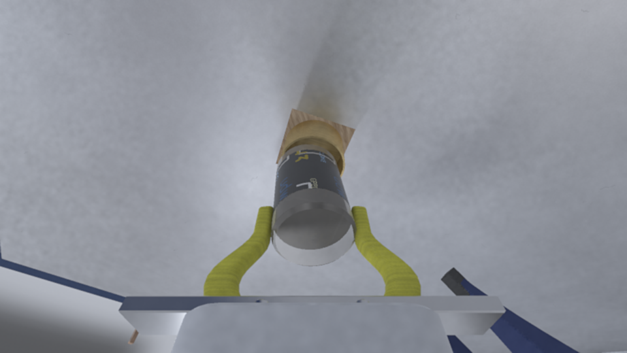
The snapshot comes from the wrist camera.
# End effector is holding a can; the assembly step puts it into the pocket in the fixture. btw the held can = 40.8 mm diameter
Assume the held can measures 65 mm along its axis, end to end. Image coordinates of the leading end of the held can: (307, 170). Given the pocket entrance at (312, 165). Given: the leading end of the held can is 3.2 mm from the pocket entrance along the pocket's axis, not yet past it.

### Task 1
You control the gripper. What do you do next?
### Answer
Tilt the can's back end 6.0 degrees to the left and 3.4 degrees further from the camera, pivoting on its leading end. Shift the can 3.4 mm to the right and 2.3 mm nearer to the camera. Then guide it straight in.
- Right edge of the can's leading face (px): (333, 171)
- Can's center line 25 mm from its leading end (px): (309, 191)
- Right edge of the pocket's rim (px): (342, 168)
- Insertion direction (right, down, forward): [0.03, -0.56, 0.83]
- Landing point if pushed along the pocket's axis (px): (307, 168)
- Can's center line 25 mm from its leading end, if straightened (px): (304, 193)
